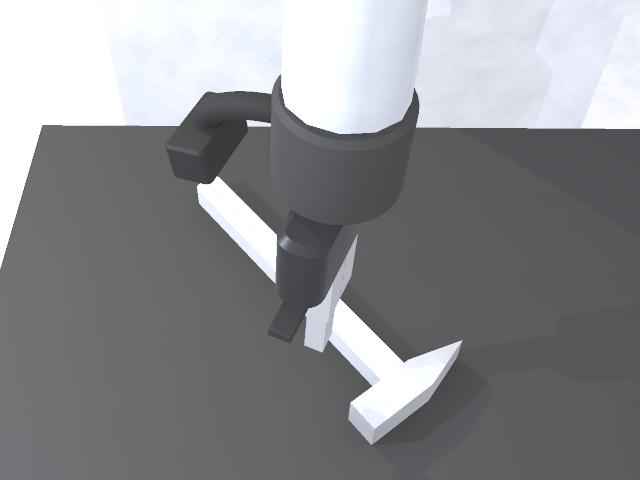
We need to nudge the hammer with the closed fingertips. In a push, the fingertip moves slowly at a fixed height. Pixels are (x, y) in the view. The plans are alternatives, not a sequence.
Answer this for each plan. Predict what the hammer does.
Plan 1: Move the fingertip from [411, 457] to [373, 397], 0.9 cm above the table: It slides, and turns clockwise by about 15° (seen from above).
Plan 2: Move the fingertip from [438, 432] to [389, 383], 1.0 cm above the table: It slides along with almost no turn.
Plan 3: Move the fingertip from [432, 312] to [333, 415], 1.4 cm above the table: It slides, and turns counterclockwise by about 45° (seen from above).
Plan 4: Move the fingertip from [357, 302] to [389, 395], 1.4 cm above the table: It slides, and turns counterclockwise by about 30° (seen from above).
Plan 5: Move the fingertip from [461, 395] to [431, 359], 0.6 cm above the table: It slides, and turns counterclockwise by about 20° (seen from above).
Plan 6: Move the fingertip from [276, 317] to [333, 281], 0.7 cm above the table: It slides, and turns clockwise by about 25° (seen from above).
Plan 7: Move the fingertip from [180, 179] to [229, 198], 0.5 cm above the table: It slides along with almost no turn.
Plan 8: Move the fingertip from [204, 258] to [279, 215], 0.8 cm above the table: It slides, and turns clockwise by about 15° (seen from above).
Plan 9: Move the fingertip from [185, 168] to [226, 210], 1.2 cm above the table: It slides along with almost no turn.
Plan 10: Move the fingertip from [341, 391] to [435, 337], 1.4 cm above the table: It slides, and turns clockwise by about 35° (seen from above).
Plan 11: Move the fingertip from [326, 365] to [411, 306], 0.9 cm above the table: It slides, and turns clockwise by about 55° (seen from above).
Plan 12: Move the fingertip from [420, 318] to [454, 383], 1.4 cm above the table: It slides, and turns clockwise by about 30° (seen from above).
